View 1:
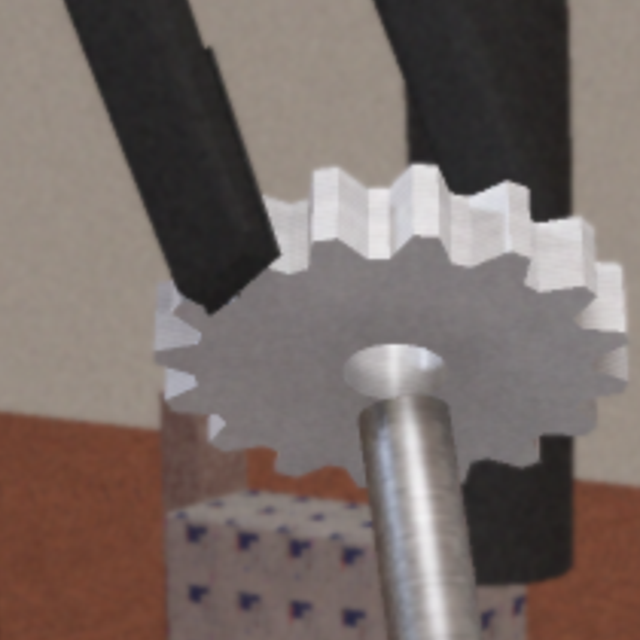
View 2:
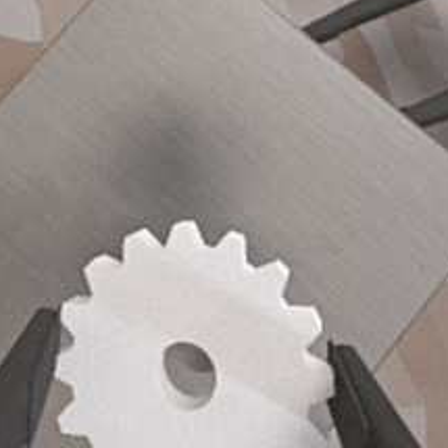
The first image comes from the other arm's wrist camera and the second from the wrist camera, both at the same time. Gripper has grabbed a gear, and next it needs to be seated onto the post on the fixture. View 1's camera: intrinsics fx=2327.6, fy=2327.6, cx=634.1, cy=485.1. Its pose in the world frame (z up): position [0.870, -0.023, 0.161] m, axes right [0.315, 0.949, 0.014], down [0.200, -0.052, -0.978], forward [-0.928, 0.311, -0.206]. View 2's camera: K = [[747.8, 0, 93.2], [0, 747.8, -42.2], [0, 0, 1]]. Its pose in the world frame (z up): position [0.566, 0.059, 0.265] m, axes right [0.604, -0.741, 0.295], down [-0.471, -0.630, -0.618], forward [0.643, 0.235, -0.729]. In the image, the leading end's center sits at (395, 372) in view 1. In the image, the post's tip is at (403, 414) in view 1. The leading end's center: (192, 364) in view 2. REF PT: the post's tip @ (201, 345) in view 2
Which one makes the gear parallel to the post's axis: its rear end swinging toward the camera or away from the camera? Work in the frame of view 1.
Toward

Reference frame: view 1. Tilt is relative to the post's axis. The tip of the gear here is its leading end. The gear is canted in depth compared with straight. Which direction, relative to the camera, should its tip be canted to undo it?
Away from the camera

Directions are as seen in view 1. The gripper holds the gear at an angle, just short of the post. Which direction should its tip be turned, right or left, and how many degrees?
Right, 6 degrees

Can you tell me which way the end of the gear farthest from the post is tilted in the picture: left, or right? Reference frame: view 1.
Right

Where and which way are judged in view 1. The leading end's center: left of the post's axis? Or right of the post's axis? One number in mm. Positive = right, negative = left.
-0.3

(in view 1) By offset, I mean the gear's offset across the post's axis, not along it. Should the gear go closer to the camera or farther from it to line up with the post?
Closer

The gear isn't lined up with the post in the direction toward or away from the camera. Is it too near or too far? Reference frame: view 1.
Too far
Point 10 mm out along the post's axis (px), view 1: (391, 328)
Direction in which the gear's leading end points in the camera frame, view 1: [0.06, 0.87, -0.49]
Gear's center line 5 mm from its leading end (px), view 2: (188, 371)
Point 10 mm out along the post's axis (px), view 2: (204, 359)
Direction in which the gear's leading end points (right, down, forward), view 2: [0.27, 0.25, 0.93]
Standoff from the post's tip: 6.1 mm
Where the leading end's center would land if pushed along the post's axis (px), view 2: (191, 355)
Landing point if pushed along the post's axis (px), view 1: (402, 424)
